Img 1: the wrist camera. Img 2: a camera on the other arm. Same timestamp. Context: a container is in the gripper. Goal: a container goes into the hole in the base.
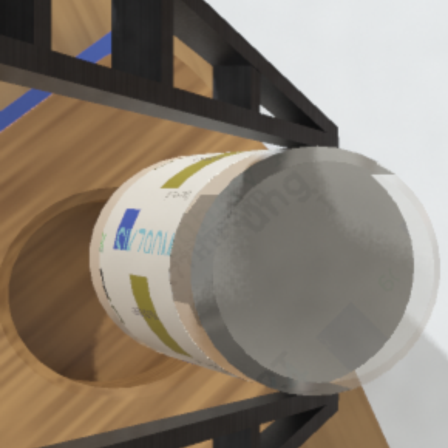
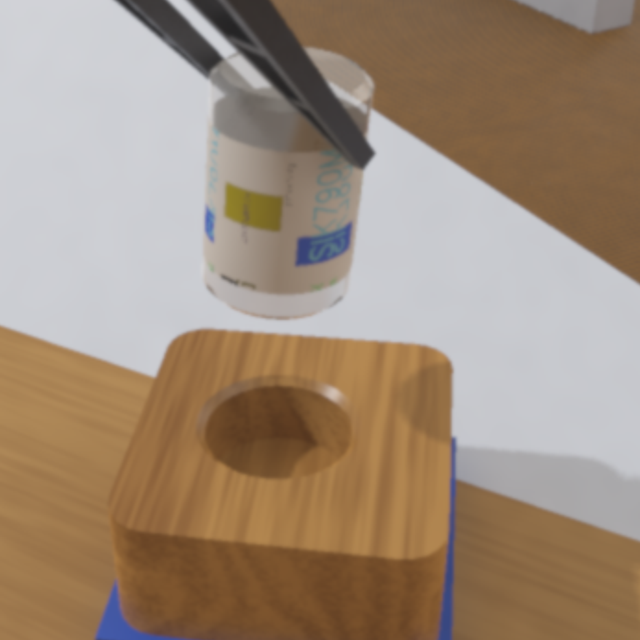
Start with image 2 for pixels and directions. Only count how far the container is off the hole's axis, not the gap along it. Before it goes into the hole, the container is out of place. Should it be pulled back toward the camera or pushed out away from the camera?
Pulled back
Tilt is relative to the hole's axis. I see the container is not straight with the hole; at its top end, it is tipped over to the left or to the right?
It is tipped to the right.
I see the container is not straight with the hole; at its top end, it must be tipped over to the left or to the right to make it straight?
It must be tipped to the left.
